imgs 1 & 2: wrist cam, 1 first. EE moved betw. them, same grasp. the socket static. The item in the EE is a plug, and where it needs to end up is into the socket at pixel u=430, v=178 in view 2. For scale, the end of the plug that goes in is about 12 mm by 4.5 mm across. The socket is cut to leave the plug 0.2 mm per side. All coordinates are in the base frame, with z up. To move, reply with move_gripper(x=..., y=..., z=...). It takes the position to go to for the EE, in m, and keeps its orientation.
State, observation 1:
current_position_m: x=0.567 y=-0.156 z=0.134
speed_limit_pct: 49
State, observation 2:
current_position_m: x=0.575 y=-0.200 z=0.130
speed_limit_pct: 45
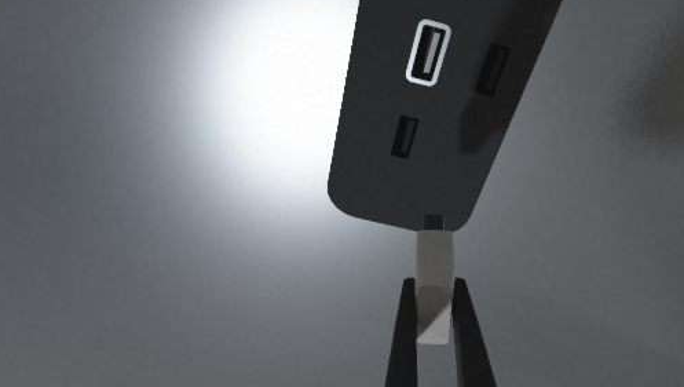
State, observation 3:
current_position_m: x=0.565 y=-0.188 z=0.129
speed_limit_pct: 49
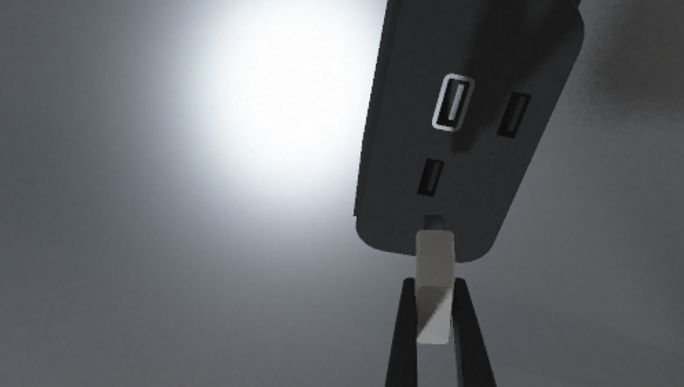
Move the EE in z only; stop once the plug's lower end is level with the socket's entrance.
move_gripper(x=0.565, y=-0.188, z=0.107)
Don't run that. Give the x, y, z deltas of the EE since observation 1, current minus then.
x=-0.002 y=-0.032 z=-0.005
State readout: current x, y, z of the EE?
x=0.565 y=-0.188 z=0.129
